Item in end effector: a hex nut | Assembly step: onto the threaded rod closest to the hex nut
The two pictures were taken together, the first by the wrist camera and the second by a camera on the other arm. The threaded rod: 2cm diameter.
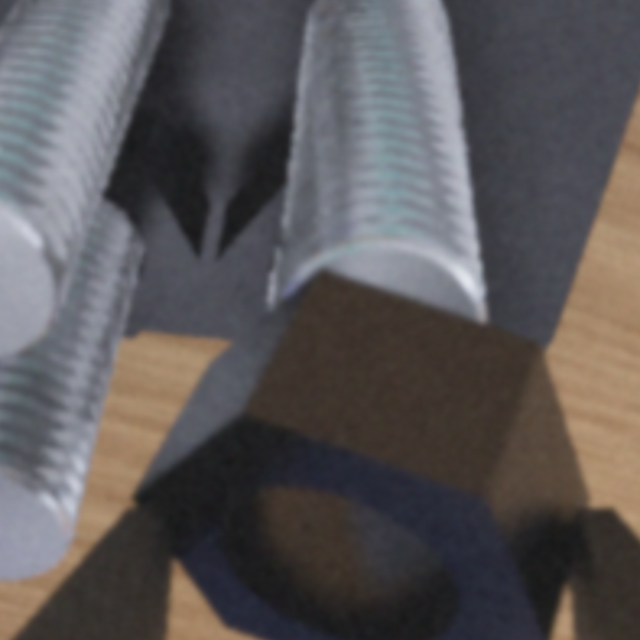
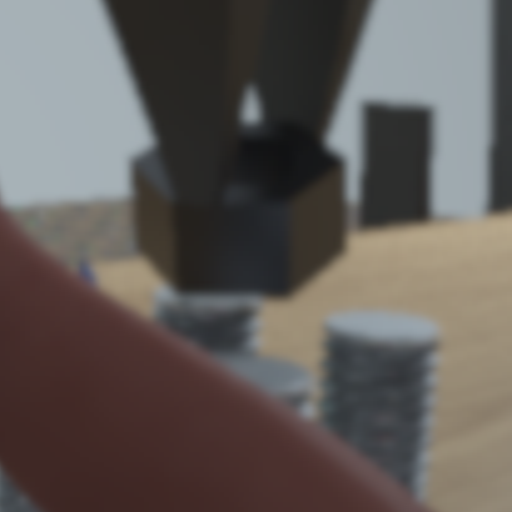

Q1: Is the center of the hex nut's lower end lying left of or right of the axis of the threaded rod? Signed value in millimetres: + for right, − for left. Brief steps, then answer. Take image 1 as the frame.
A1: Leading end at x=398, y=426, threaded rod at x=381, y=329
Gap along the axis ≈ 7.3 mm
Pushed straight on, it lands at x=397, y=373
Its miss has a component of 15.4 px right
Scale that way ≈ 10.74 px/mm
Offset = 15.4 / 10.74 = 1.4 mm
Answer: 1.4

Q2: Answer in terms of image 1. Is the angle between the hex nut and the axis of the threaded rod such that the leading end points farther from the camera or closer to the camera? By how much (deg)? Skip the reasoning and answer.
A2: 5° closer

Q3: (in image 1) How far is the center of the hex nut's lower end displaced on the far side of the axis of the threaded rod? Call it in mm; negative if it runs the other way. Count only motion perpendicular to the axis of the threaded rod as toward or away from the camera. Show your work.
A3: Image 1: leading end at x=398, y=426, threaded rod at x=381, y=329
Image 2: leading end at x=240, y=252, threaded rod at x=207, y=293
Let g be the gap along the axis, d the offset away from image 1's camera, and s the offset to the right in image 1
s ≈ 1.4 mm
In image 1 it looks 8.7 mm out along the axis: 0.62 g + 0.79 d - 0.01 s = 8.7
In image 2 it looks 7.0 mm out along the axis: 0.98 g - 0.08 d + 0.17 s = 7.0
Solving: g = 7.3 mm, d = 5.3 mm
Answer: 5.3

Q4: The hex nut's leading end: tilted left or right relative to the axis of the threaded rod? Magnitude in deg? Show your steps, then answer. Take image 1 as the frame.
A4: Leading end at x=398, y=426
10 mm back along its center line: x=363, y=509
If it were straight, that would be at x=400, y=507
The difference has a component of 37.7 px left
At about 11.84 px/mm, that's 37.7 / 11.84 = 3.2 mm
Its tail end leans asin(3.2 / 10) = 19° that way, so its leading end points right
Answer: 19° right
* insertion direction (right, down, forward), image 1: [0.00, -0.77, 0.64]
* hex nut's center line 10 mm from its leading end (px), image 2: x=239, y=198
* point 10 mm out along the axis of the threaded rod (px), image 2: x=209, y=234
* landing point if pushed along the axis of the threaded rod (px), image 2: x=239, y=295

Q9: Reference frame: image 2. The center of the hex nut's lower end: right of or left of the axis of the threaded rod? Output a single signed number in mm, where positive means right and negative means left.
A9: 5.5

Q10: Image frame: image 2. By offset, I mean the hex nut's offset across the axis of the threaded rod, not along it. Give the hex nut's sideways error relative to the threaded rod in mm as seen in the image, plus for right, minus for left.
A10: +5.5 mm
